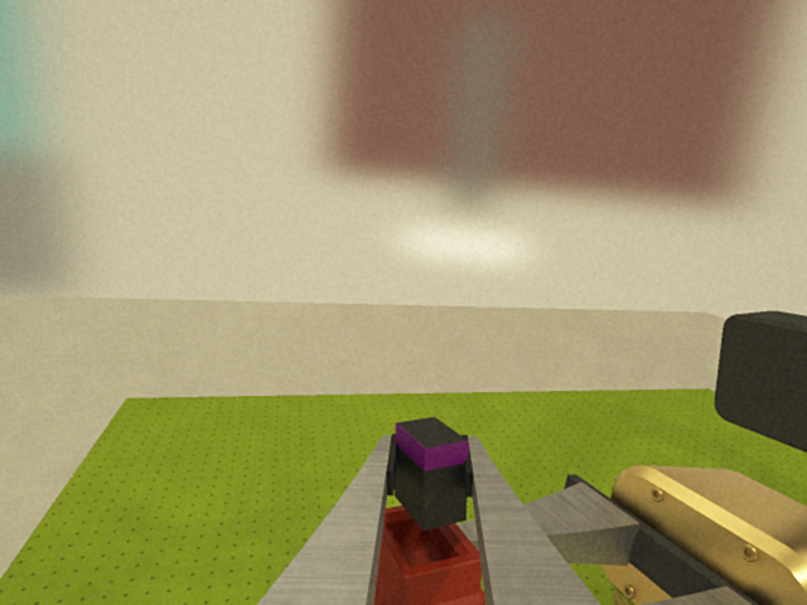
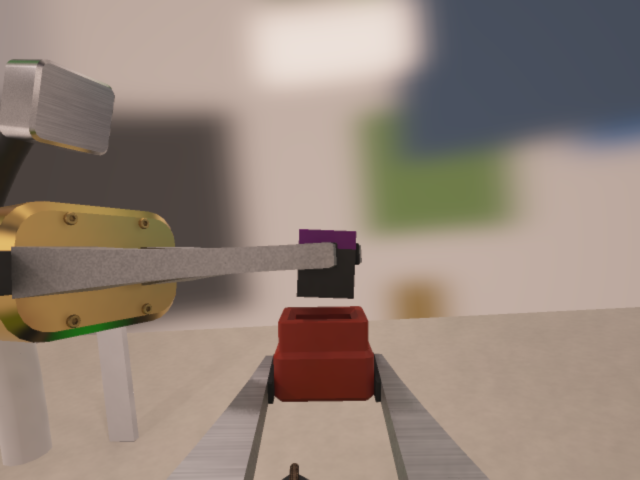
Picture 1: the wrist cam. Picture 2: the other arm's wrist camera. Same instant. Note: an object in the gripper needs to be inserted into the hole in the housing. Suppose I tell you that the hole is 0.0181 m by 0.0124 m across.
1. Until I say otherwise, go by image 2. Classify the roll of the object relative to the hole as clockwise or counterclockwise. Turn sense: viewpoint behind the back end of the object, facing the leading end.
counterclockwise
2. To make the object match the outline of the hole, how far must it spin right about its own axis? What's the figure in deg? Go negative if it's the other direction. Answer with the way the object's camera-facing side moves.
-2
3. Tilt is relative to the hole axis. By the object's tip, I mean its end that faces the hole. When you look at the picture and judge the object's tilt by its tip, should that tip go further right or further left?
The tip should go further right.
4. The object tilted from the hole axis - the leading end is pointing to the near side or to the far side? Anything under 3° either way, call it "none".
none
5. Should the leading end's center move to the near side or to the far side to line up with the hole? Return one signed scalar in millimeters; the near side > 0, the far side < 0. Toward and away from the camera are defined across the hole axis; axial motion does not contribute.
-1.8
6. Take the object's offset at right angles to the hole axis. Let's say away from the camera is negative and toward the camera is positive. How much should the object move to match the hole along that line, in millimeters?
-1.8 mm
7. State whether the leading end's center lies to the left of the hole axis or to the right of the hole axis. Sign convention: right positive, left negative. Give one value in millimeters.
+0.6
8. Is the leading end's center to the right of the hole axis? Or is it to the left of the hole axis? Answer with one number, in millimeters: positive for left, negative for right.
-0.6
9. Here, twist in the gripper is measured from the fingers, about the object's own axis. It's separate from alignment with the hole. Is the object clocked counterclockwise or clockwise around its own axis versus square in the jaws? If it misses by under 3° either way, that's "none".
counterclockwise
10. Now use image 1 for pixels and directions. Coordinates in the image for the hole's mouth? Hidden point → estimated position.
[421, 533]
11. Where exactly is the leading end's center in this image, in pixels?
[429, 508]
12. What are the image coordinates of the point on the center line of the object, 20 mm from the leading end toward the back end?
[430, 432]
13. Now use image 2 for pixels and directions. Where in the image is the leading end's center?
[324, 295]
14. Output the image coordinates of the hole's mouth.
[323, 313]
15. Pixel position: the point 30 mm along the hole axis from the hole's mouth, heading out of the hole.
[321, 219]
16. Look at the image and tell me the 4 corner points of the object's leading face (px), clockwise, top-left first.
[297, 291], [349, 293], [353, 299], [296, 297]
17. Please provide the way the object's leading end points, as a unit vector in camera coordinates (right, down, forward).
[-0.04, 1.00, 0.02]
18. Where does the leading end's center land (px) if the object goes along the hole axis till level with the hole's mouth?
[324, 314]
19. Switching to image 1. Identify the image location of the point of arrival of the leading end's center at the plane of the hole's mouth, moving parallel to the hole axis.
[427, 530]
